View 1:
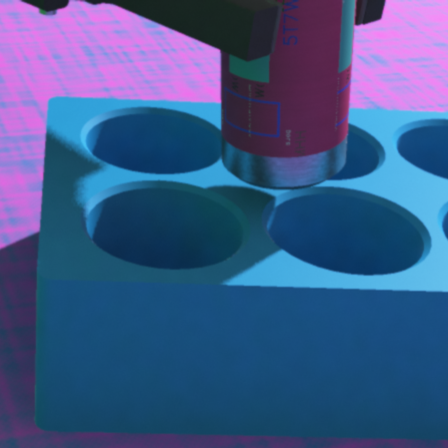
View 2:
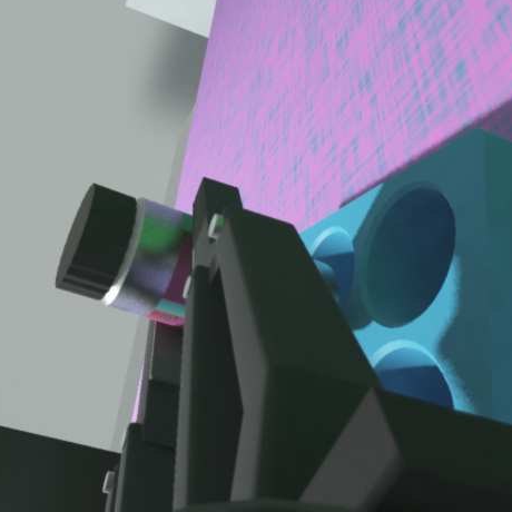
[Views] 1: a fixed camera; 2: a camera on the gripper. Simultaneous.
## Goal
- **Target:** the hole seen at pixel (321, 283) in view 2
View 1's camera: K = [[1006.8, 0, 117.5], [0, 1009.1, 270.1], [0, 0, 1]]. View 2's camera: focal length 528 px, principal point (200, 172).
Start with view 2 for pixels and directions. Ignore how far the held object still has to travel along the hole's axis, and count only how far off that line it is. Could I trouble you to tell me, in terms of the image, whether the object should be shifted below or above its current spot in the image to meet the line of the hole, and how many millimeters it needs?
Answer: Above, 9.9 mm
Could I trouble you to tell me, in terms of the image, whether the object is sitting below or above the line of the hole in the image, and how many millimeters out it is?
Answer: Below, 9.9 mm
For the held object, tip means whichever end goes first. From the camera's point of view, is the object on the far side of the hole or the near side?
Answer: The near side
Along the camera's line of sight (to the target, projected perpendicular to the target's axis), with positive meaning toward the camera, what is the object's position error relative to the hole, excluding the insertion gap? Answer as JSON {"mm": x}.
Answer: {"mm": 18.6}
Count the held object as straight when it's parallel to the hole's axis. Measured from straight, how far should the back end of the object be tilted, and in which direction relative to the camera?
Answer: 7°, away from the camera
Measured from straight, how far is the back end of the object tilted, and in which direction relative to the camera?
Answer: 7°, toward the camera
